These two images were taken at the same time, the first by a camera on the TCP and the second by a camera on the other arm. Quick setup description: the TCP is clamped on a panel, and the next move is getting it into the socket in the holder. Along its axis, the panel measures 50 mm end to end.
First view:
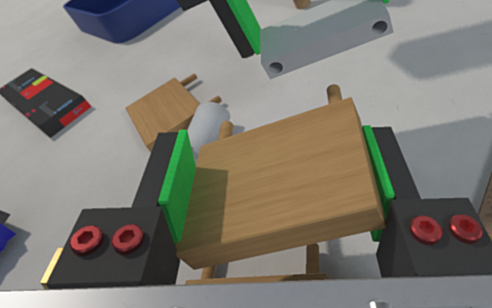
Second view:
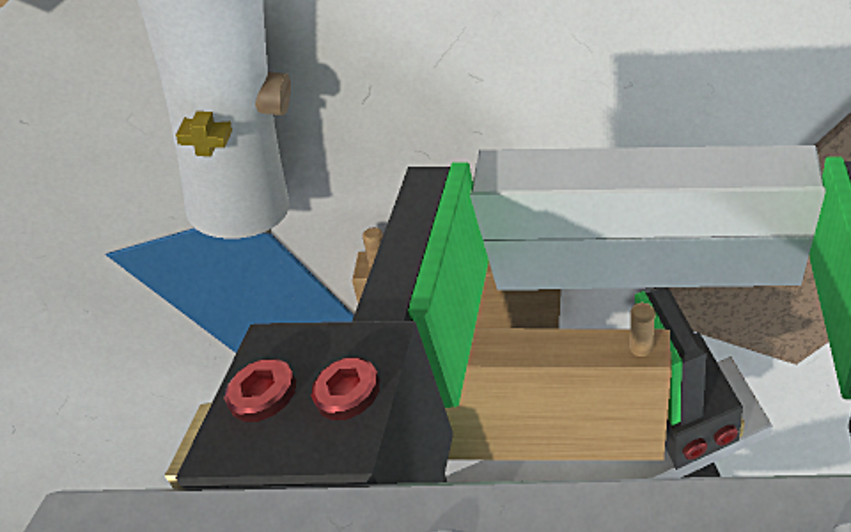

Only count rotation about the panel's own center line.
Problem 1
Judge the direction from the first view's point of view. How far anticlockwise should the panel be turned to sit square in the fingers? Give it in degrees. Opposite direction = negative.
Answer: -23

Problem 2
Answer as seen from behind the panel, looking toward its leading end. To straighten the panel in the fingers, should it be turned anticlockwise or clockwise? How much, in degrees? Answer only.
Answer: clockwise, 23°

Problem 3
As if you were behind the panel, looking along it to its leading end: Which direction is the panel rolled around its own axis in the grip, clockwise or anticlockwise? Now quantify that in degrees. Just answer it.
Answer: anticlockwise, 23°

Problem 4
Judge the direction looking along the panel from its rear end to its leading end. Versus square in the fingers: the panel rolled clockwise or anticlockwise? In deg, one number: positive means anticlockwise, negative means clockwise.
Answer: 23
